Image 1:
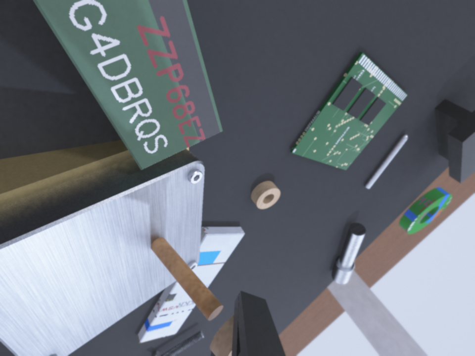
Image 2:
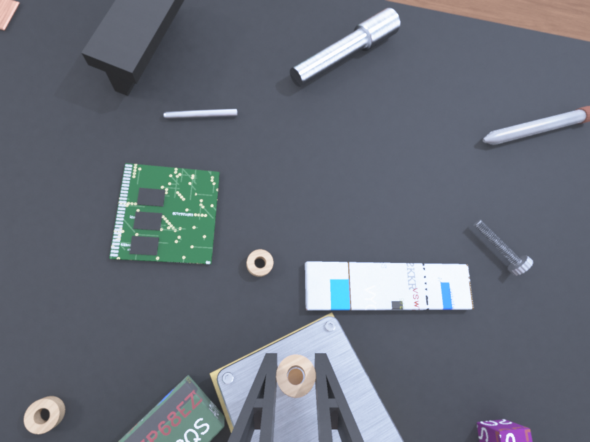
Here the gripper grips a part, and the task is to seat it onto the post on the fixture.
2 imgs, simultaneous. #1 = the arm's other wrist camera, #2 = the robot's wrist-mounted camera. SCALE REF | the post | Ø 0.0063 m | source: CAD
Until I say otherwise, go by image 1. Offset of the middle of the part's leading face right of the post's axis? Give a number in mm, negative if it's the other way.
0
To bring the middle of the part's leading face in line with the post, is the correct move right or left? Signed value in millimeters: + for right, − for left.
0
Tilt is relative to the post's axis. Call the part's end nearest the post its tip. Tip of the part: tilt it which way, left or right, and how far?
2° to the right
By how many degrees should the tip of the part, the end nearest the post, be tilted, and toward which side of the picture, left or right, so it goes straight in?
2° to the right
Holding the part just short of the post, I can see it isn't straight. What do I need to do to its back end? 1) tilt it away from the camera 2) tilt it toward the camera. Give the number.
1
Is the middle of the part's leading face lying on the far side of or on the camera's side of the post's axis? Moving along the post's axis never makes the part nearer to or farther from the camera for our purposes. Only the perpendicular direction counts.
camera's side
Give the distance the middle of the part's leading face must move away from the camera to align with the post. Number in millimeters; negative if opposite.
1
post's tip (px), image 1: [215, 313]
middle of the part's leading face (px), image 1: [227, 329]
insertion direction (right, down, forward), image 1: [-0.68, -0.54, 0.50]
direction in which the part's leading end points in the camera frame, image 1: [-0.70, -0.49, 0.52]
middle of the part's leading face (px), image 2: [296, 377]
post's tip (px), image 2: [295, 376]
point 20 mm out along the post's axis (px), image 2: [298, 370]
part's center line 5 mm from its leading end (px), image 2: [296, 375]
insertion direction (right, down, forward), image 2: [-0.06, 0.49, 0.87]
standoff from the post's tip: 6 mm
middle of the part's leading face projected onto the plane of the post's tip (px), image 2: [295, 378]
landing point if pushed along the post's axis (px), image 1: [214, 313]
